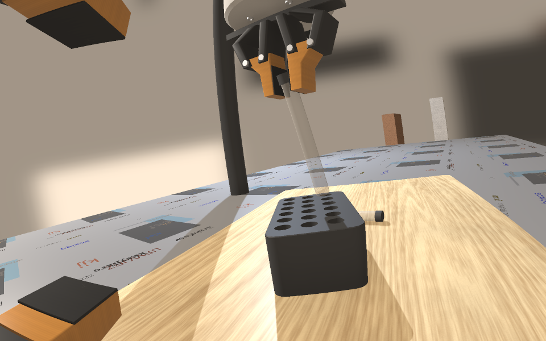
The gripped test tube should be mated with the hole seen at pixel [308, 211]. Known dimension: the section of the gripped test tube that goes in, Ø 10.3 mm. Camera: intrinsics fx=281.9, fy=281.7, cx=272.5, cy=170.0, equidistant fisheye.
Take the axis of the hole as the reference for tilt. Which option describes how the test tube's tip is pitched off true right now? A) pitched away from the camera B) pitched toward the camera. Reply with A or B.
A

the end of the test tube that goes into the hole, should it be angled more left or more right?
left

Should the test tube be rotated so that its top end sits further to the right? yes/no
yes

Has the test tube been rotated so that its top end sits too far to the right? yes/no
no

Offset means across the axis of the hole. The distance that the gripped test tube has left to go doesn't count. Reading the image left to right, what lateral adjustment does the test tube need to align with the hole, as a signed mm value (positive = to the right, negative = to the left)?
-12.7 mm

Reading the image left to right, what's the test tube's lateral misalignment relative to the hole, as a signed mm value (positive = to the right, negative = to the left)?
+12.7 mm

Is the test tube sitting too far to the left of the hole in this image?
No
